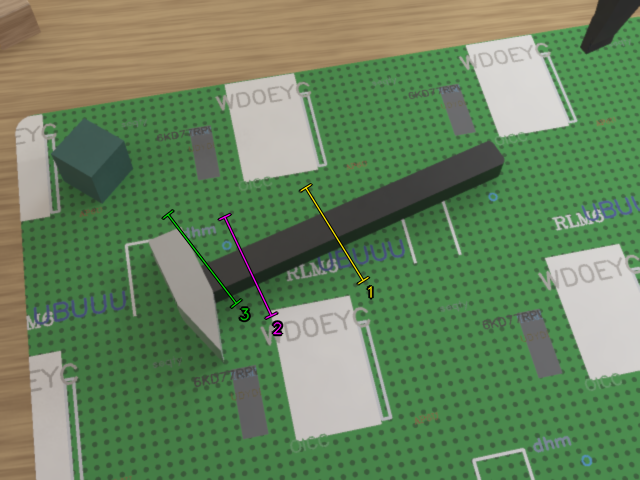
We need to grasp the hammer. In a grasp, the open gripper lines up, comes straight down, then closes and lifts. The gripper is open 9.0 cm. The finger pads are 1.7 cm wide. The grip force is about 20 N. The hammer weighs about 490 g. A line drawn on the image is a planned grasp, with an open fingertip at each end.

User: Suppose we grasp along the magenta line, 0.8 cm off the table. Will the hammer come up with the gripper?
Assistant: Yes.
